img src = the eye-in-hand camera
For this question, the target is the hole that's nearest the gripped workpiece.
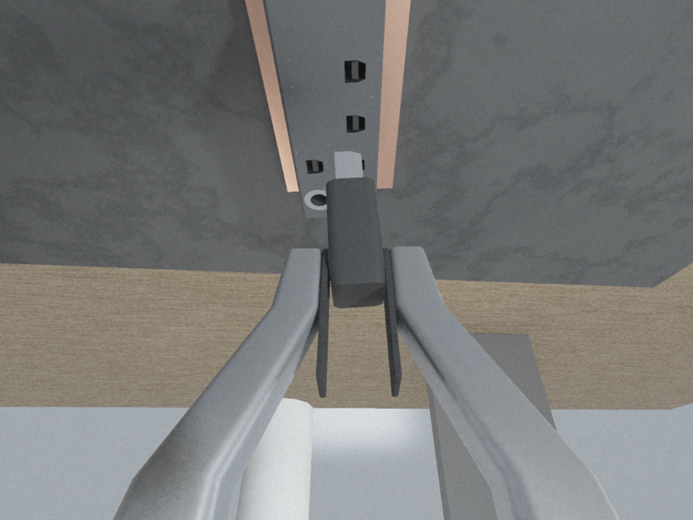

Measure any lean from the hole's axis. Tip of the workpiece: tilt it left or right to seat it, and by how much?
Right by 2.0°
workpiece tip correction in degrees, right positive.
2.0
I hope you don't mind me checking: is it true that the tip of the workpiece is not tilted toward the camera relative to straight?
No
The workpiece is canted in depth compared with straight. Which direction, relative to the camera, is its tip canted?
Toward the camera
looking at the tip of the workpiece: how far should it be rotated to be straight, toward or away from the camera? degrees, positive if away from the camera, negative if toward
+3.9°
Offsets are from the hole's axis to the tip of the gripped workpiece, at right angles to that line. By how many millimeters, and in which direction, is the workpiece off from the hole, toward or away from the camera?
1 mm toward the camera
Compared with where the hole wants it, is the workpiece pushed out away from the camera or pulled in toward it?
Pulled in
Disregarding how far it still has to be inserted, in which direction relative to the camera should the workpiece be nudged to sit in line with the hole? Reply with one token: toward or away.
away
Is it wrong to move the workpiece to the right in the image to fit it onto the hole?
No
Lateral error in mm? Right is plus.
-3 mm
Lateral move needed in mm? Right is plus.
3 mm
